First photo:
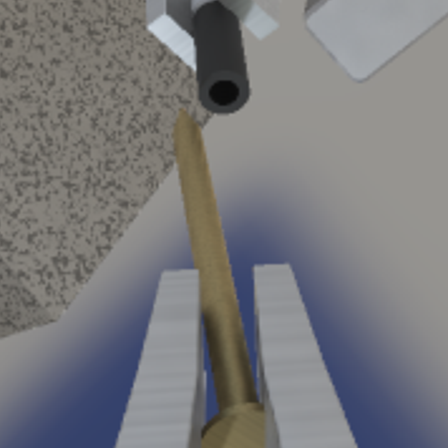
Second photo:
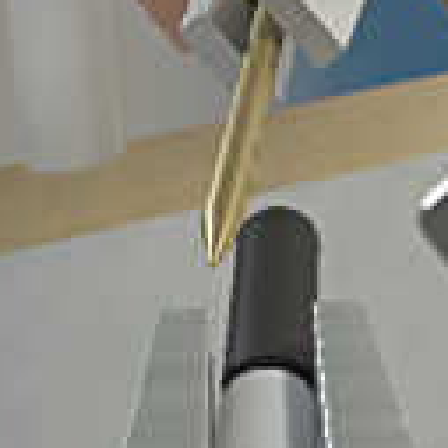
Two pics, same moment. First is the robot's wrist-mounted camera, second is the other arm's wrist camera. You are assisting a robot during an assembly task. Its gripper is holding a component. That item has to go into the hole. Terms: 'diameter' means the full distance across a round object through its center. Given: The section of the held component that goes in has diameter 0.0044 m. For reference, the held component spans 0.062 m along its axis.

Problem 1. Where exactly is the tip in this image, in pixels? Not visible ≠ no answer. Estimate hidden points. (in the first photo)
(182, 109)
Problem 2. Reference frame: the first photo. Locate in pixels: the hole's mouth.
(224, 92)
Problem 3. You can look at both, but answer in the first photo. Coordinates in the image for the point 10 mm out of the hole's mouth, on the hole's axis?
(228, 131)
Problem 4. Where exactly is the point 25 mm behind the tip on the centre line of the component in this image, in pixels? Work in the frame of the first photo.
(201, 213)
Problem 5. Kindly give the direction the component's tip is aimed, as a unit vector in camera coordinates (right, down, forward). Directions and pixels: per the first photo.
[-0.18, -0.43, 0.88]
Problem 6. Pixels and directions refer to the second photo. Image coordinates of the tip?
(212, 265)
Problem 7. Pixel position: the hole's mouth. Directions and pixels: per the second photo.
(278, 243)
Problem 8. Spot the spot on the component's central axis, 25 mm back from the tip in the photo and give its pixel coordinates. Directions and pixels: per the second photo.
(244, 130)
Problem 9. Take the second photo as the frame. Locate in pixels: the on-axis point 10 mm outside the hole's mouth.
(281, 189)
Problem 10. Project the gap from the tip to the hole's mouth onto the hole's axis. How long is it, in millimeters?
0.3 mm
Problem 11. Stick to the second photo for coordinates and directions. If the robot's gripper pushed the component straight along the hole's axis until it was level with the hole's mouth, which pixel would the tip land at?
(212, 267)
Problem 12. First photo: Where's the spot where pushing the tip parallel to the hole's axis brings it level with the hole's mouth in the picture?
(182, 108)
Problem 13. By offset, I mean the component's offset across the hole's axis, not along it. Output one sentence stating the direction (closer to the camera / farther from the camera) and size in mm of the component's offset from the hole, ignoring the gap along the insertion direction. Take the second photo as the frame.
The component is 3.2 mm farther from the camera.
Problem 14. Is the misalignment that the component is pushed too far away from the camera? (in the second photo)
Yes
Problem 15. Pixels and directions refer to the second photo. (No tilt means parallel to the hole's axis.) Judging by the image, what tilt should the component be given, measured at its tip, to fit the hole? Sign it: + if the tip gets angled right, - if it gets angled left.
3.7°
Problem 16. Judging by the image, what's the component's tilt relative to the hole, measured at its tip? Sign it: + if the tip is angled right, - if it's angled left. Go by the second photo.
-3.7°
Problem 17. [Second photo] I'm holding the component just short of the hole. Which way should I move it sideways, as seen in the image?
Right.
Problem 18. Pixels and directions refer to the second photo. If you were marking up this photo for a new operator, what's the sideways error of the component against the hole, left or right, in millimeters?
Left, 6.1 mm
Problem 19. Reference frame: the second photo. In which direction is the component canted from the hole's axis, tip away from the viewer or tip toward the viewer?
Away
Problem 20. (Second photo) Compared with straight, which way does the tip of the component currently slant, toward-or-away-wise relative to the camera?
Away from the camera
